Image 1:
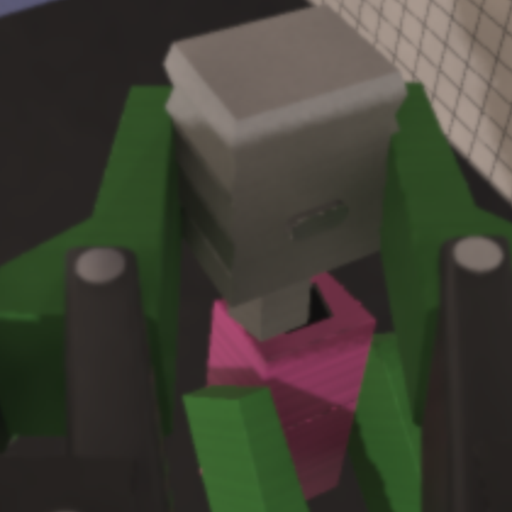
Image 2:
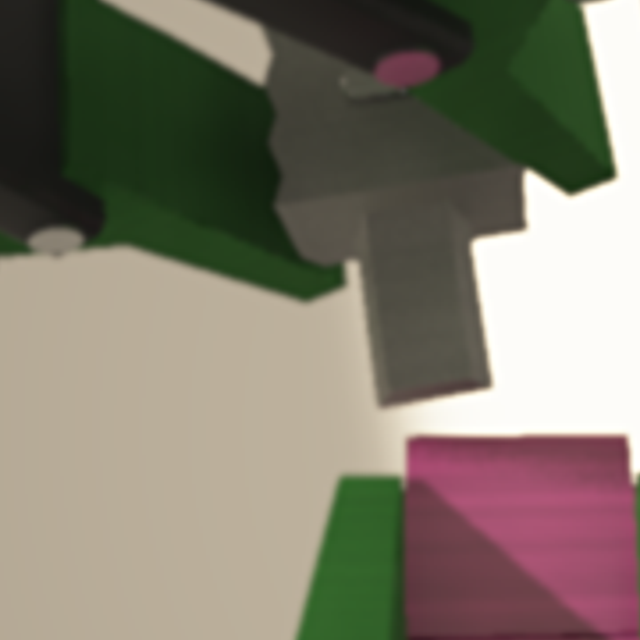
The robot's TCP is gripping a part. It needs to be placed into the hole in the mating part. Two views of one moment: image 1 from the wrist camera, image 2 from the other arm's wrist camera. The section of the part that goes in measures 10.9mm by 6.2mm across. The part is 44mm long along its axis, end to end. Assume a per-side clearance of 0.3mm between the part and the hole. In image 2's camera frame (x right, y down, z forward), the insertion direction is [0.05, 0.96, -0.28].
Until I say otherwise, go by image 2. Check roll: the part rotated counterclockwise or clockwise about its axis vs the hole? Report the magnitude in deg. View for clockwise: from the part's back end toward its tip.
3° clockwise
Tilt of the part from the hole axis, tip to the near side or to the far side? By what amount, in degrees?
3° to the far side
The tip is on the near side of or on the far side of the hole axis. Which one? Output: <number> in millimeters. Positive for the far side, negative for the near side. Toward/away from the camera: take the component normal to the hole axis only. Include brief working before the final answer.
Image 2: tip at (433, 392), hole at (516, 453)
Image 1: tip at (273, 318), hole at (295, 309)
Let g be the gap along the axis, d the offset away from image 2's camera, and s the offset to the right in image 2
s ≈ -7.3 mm
In image 2 it looks 5.5 mm out along the axis: 0.96 g - 0.26 d - 0.01 s = 5.5
In image 1 it looks -1.7 mm out along the axis: 0.75 g + 0.5 d + 0.43 s = -1.7
Solving: g = 4.6 mm, d = -4.0 mm
=> -4.0
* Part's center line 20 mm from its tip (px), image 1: (277, 214)
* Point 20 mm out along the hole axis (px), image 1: (313, 200)
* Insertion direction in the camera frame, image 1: [-0.16, 0.89, 0.43]
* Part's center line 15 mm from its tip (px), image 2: (411, 234)
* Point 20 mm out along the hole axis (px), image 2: (512, 248)
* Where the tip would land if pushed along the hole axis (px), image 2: (433, 442)
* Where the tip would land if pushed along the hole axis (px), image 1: (269, 341)
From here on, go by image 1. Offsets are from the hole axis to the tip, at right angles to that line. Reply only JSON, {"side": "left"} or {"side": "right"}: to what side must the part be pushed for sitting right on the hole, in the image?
{"side": "right"}
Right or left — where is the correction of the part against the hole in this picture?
Right
